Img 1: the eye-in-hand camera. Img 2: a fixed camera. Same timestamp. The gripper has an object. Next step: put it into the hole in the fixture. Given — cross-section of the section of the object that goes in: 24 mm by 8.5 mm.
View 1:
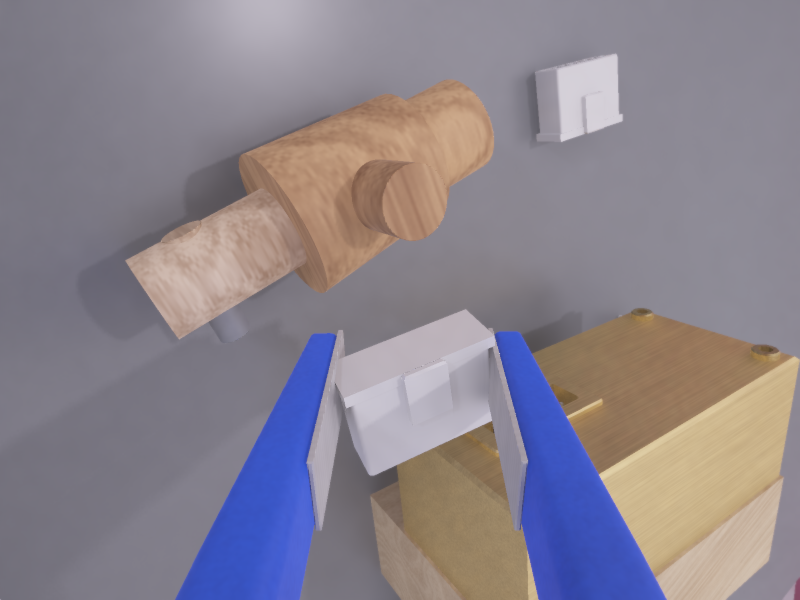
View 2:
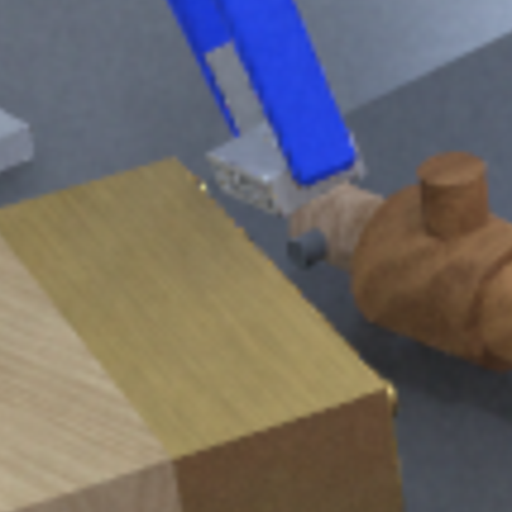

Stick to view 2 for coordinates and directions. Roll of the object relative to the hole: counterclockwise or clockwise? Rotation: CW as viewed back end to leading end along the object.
clockwise
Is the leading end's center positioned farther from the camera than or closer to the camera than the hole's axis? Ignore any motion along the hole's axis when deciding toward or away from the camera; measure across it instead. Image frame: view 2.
farther
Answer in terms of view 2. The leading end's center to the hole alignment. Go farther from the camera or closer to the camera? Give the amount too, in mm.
24 mm closer
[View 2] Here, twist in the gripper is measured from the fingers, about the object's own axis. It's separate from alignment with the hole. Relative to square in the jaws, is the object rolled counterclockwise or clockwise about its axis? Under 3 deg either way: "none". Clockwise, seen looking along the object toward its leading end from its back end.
counterclockwise
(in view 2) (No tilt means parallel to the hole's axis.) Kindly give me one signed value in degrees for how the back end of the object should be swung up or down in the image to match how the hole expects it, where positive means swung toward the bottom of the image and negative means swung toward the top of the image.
+12°
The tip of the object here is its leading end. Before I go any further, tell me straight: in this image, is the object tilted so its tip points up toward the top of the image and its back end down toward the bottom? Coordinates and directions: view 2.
No
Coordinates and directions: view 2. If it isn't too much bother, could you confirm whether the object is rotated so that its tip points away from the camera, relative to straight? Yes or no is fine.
No
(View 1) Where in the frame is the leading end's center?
(424, 432)
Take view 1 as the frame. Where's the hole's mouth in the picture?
(527, 408)
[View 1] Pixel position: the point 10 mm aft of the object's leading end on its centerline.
(416, 390)
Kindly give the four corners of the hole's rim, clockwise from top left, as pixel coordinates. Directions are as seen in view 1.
(473, 419), (551, 383), (580, 397), (499, 437)
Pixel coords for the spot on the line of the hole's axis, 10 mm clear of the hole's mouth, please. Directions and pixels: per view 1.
(527, 369)
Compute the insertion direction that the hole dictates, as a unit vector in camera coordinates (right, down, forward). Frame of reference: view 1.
[0.10, 0.93, 0.35]
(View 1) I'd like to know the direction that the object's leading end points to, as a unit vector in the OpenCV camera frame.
[0.15, 0.83, 0.54]
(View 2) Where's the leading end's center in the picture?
(243, 185)
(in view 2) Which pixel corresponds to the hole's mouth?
(252, 327)
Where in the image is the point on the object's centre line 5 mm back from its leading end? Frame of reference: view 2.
(265, 173)
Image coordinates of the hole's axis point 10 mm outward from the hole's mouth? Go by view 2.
(304, 310)
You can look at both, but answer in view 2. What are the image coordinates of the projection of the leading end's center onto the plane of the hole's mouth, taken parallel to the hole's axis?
(176, 206)
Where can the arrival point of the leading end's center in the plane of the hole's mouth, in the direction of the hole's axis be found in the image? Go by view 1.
(430, 492)
